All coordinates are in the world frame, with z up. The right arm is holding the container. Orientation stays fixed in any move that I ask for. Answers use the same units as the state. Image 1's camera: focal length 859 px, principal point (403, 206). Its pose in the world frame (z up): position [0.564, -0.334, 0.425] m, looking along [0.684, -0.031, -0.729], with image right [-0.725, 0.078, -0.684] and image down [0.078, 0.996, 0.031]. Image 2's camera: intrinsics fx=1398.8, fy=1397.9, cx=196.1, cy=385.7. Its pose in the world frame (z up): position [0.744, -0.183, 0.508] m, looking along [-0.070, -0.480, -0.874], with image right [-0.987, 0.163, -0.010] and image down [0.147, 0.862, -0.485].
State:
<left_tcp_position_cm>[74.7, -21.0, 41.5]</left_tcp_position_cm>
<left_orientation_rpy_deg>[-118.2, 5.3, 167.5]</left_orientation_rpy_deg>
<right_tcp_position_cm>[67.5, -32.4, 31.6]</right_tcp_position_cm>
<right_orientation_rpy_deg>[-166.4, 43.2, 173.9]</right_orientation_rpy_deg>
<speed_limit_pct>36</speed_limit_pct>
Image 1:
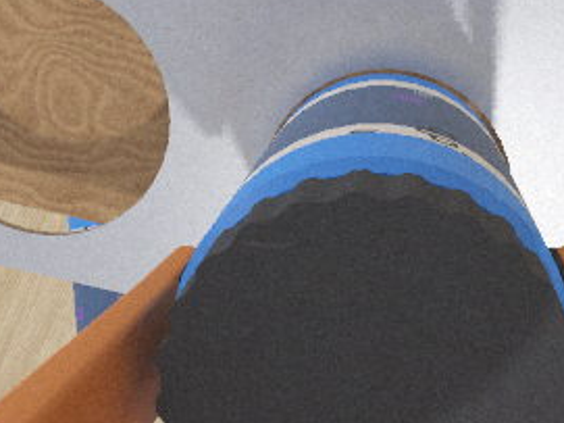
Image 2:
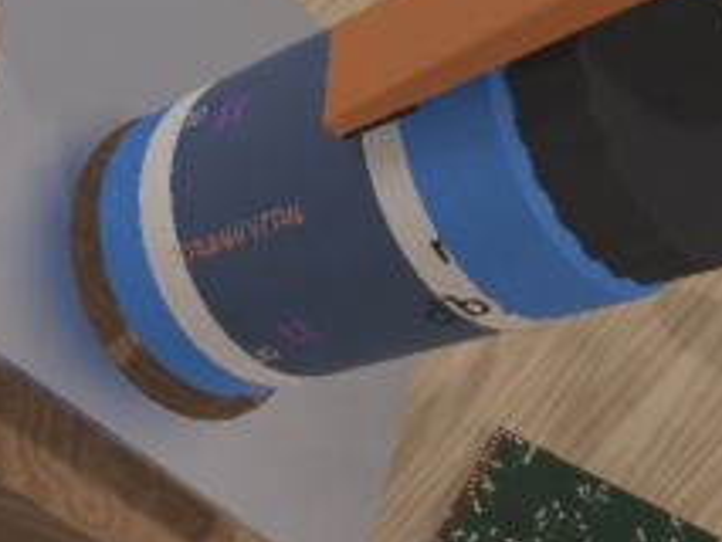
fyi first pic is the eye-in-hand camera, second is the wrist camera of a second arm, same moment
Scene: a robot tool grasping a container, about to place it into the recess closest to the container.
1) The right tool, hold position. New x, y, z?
[67.5, -32.4, 31.6]
